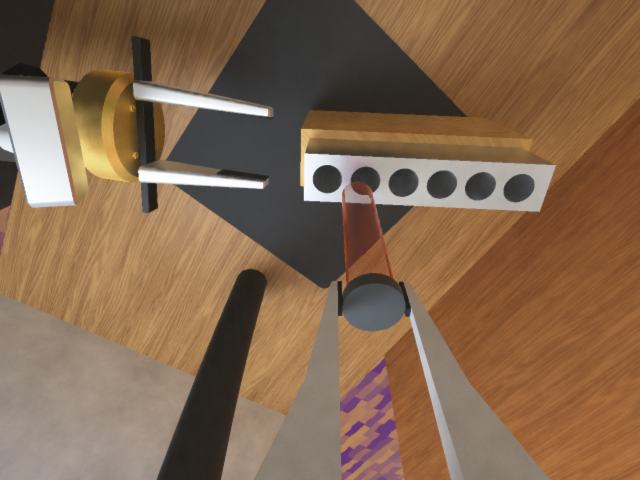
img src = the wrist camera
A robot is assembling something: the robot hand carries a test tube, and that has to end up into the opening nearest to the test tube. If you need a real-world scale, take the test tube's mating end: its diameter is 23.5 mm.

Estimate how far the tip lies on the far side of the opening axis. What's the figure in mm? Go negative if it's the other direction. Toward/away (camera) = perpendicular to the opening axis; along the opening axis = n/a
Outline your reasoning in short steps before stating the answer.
Tip at (357, 195), opening at (365, 181)
Gap along the axis ≈ 23.5 mm
Pushed straight in, it lands at (355, 185)
Its miss has a component of 2.0 px further from the camera
Scale that way ≈ 1.16 px/mm
Offset = 2.0 / 1.16 = 1.7 mm
Final answer: 1.7
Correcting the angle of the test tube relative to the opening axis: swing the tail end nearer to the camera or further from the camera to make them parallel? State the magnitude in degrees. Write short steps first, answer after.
If it were straight, the test tube would be seen about 21° from end-on
It's seen about 24° from end-on
Its tail end leans 24 - 21 = 3° further from the camera, so its tip points nearer to the camera
Final answer: Nearer, 3°
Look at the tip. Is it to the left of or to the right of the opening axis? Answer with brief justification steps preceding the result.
Tip at (357, 195), opening at (365, 181)
Gap along the axis ≈ 23.5 mm
Pushed straight in, it lands at (355, 185)
Its miss has a component of 10.4 px to the left
Scale that way ≈ 1.23 px/mm
Offset = 10.4 / 1.23 = 8.5 mm
Final answer: Left
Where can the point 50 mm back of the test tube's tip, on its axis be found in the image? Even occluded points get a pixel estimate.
(361, 226)
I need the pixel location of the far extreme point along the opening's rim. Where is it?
(367, 194)
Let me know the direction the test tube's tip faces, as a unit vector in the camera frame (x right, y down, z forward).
[0.03, -0.50, 0.87]
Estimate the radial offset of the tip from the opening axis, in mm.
8.7 mm
